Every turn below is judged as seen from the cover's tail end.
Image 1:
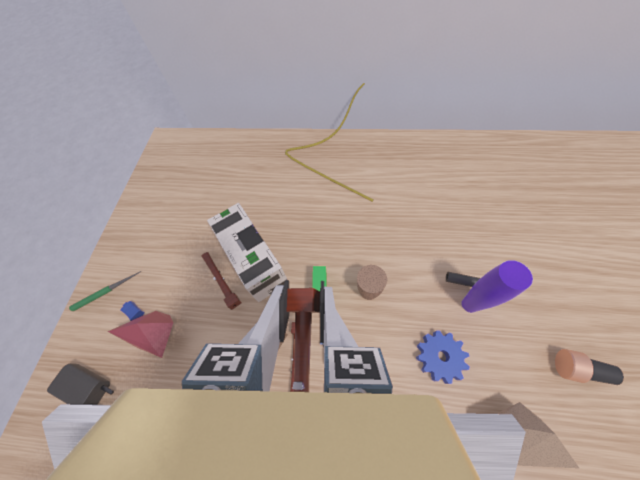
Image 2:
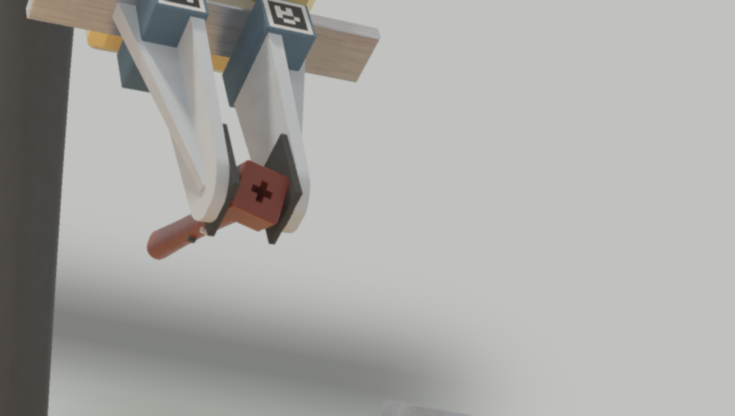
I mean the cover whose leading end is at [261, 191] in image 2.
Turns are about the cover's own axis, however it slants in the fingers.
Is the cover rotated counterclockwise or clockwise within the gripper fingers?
Counterclockwise
